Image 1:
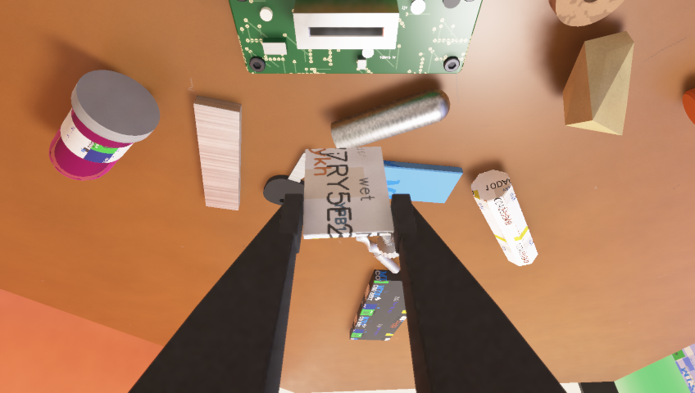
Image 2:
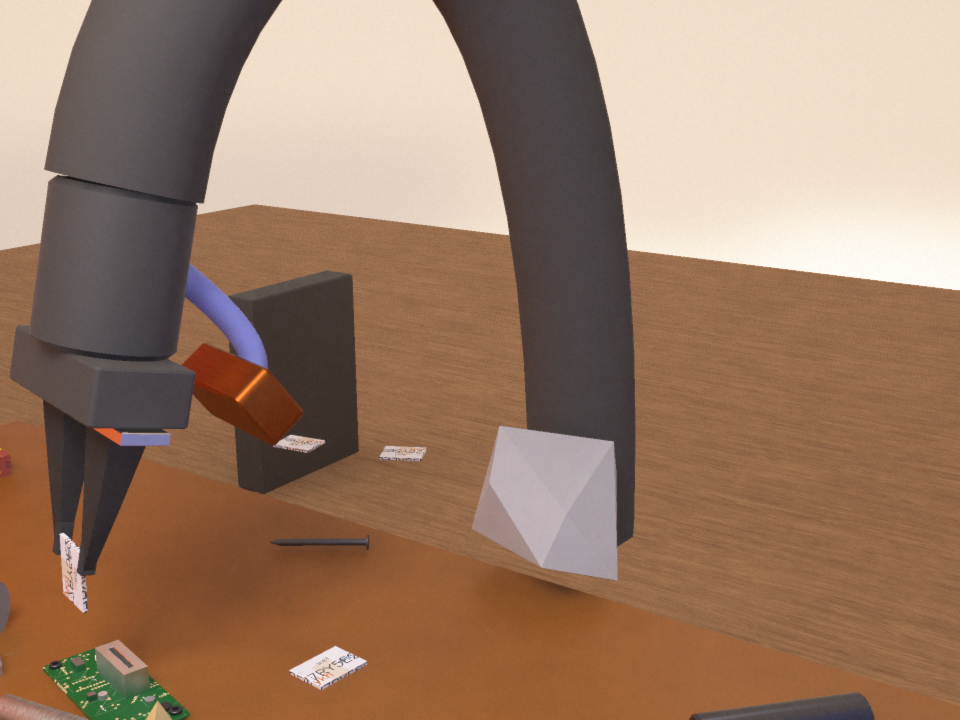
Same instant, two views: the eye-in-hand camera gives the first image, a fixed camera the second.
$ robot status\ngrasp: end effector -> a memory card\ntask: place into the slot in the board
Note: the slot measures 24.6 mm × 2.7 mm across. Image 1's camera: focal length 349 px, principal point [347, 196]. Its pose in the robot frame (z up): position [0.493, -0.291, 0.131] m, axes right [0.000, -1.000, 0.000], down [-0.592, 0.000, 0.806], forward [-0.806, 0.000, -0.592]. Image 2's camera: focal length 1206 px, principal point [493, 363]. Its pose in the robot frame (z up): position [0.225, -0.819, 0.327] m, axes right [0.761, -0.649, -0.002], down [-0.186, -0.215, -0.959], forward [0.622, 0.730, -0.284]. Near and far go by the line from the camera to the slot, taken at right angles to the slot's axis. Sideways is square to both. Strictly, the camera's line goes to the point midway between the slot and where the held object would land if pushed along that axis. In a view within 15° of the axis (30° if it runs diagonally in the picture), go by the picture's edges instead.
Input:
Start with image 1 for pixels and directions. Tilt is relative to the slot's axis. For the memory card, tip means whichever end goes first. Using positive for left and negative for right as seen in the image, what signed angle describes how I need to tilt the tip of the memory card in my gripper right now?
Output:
-3°

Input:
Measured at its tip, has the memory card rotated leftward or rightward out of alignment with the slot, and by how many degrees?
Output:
Leftward, 3°

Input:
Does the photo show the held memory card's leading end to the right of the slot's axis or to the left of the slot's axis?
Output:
Left

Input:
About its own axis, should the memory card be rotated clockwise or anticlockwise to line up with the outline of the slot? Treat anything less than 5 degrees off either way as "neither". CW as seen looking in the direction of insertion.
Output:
neither

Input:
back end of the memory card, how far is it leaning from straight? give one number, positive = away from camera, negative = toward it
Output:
-2°

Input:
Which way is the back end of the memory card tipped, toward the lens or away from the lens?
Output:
Toward the lens

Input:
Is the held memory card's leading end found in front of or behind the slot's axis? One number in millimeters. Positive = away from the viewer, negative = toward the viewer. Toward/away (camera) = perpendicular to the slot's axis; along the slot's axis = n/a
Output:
19.2

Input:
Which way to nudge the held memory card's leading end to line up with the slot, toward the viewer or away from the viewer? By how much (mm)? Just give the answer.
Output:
Toward, 19.2 mm
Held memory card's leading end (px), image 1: [343, 149]
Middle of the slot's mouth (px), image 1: [346, 32]
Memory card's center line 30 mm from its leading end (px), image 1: [348, 229]
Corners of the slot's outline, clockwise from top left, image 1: [309, 28], [383, 28], [382, 36], [310, 36]
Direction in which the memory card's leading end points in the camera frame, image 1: [-0.05, -0.79, 0.61]
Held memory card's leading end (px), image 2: [75, 602]
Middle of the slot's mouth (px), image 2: [121, 656]
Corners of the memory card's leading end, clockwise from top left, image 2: [63, 593], [67, 592], [87, 612], [83, 613]
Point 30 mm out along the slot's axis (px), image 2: [115, 602]
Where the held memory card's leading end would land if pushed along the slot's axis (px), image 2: [82, 669]
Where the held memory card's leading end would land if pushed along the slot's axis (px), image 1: [344, 81]

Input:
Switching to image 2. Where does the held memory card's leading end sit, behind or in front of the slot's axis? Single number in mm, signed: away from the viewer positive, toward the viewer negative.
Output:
-5.8

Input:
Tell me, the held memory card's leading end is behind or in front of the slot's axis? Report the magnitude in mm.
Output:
In front, 5.8 mm

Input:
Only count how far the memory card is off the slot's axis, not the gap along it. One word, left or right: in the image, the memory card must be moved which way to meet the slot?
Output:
right

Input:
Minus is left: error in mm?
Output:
-18.3 mm
